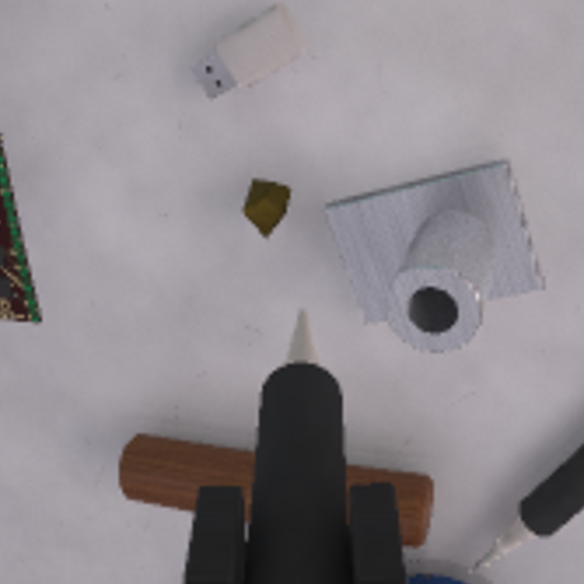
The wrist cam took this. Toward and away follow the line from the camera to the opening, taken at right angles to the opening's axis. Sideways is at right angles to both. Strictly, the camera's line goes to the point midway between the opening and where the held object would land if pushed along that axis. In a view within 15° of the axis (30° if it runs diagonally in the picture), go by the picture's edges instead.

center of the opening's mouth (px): [432, 310]
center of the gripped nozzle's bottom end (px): [302, 312]
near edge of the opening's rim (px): [443, 290]
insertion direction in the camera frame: [0.30, -0.42, 0.86]
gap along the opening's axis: 25.1 mm
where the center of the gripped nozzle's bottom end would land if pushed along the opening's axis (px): [330, 269]
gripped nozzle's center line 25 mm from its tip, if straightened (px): [269, 363]

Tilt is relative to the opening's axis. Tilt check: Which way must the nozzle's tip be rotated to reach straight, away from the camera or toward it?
The tip must be rotated 8° toward the camera.

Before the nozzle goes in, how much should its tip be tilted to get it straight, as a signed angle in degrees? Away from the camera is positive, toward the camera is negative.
-8°

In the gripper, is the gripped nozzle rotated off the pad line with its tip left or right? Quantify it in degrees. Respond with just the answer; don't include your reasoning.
0°

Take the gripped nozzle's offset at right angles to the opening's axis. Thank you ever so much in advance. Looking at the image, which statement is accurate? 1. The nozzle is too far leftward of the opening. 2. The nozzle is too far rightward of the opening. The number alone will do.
1

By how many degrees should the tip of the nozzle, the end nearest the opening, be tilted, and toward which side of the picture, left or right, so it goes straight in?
15° to the right

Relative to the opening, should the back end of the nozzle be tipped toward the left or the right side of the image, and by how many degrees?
Toward the left side, 15 degrees
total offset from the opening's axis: 30.1 mm
